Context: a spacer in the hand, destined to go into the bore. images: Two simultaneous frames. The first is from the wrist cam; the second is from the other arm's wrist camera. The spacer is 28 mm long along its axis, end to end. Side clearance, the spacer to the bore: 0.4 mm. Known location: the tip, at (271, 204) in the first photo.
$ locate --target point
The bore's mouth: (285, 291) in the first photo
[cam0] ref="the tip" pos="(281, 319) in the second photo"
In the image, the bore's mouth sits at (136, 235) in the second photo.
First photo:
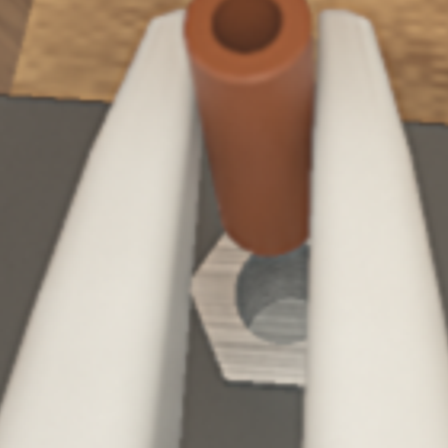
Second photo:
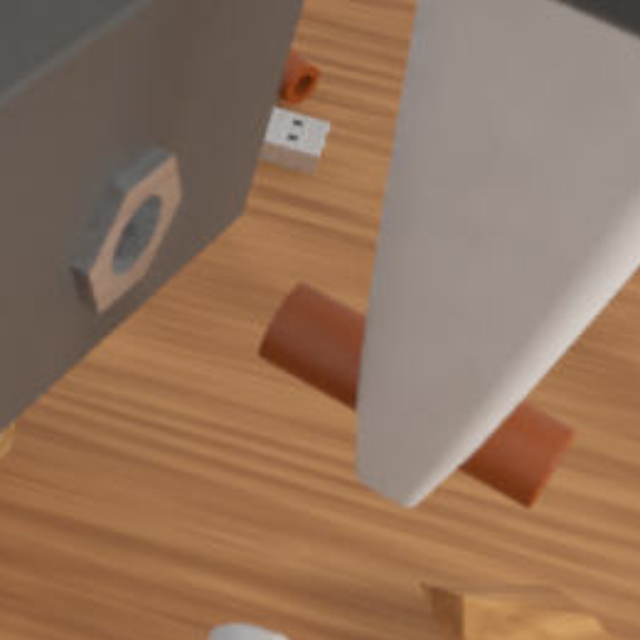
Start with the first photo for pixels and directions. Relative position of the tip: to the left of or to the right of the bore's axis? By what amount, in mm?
1 mm left
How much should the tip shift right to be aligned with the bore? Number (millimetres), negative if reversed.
1
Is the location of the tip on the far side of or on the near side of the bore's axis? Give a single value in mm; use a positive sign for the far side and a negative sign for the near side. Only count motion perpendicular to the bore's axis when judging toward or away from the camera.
2
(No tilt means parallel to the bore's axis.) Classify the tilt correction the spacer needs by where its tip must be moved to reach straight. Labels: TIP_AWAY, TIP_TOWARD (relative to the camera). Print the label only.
TIP_AWAY
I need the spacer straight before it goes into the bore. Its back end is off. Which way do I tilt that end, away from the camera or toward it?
Toward the camera.
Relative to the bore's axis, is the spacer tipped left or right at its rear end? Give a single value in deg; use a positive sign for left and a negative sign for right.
1
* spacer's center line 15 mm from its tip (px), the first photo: (259, 118)
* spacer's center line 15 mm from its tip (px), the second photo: (420, 396)
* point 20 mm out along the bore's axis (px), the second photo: (313, 327)
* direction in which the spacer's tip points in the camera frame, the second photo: [-0.79, -0.48, 0.37]
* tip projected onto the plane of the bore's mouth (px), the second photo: (138, 244)
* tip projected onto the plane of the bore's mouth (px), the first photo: (277, 271)
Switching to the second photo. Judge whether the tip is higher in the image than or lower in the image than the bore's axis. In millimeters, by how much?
1 mm lower
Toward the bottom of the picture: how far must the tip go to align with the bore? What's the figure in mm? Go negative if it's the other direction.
-1
